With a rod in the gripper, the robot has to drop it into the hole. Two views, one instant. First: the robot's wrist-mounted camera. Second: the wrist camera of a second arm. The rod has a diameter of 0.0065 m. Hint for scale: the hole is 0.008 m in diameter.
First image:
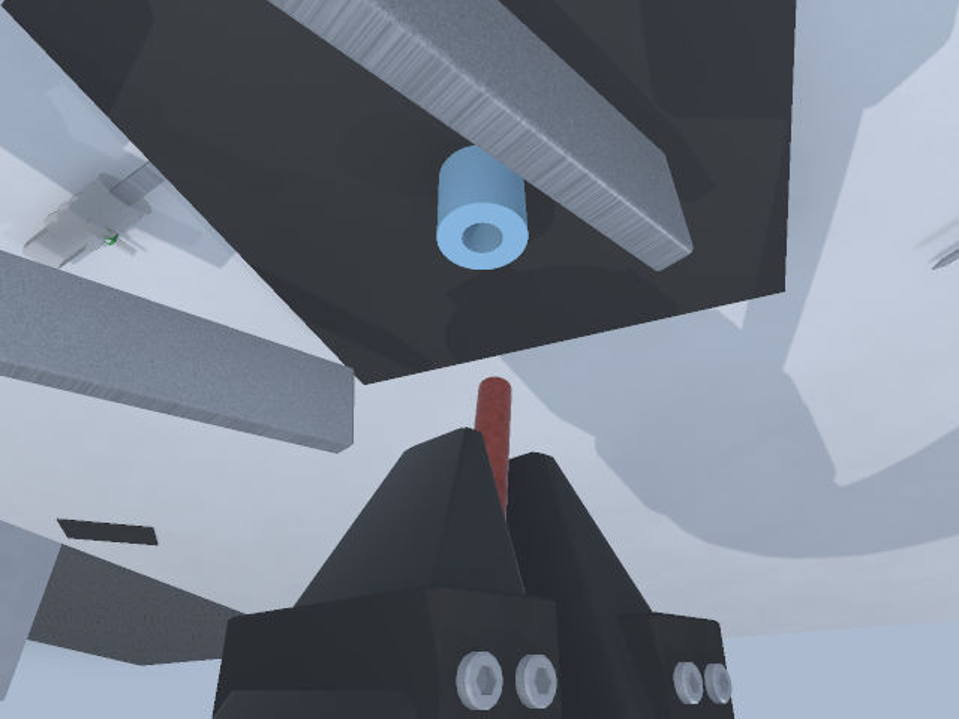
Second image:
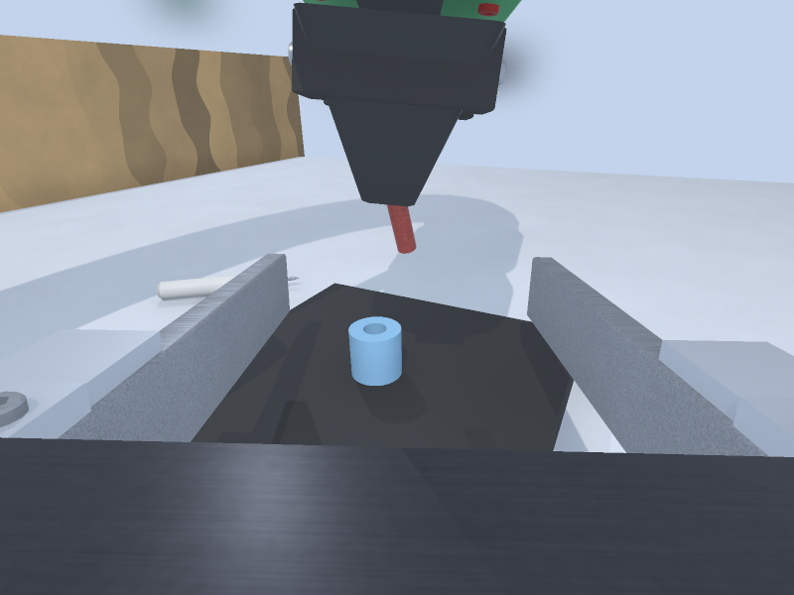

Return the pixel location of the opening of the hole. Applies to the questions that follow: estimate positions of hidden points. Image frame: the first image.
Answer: (482, 238)
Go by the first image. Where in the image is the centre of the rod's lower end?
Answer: (495, 389)
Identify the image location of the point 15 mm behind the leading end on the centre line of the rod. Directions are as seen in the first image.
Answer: (490, 443)
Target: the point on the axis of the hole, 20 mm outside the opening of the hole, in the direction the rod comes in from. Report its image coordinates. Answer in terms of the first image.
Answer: (484, 319)
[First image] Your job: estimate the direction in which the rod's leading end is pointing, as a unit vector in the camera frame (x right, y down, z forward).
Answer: [0.07, -0.60, 0.80]
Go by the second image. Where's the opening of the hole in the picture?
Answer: (374, 328)
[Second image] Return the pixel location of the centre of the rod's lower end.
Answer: (407, 247)
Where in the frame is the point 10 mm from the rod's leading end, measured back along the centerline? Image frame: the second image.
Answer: (401, 222)
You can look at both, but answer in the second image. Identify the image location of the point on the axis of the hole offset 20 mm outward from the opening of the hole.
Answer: (372, 273)
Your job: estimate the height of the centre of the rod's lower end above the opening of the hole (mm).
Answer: 23.8 mm
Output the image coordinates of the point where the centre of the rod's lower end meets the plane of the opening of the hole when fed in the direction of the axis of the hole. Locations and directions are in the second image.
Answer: (407, 310)
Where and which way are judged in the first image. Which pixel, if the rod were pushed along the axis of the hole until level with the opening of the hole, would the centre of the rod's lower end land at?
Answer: (492, 296)
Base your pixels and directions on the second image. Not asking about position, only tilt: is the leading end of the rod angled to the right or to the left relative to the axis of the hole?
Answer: right
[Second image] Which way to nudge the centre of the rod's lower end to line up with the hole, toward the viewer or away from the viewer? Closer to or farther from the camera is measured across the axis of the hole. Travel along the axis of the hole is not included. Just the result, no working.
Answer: toward
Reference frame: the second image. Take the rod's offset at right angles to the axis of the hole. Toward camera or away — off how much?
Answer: 12.8 mm away from the camera.
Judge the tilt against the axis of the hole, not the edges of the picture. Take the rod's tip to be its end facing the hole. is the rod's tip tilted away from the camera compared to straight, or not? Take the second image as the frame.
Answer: yes
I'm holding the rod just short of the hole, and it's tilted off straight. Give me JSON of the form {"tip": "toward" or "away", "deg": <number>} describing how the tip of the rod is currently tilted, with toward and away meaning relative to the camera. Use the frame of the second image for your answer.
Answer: {"tip": "away", "deg": 16}
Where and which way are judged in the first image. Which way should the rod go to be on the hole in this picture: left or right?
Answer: left
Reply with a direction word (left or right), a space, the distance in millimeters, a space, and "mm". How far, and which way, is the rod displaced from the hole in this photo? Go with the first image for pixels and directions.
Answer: right 1.7 mm
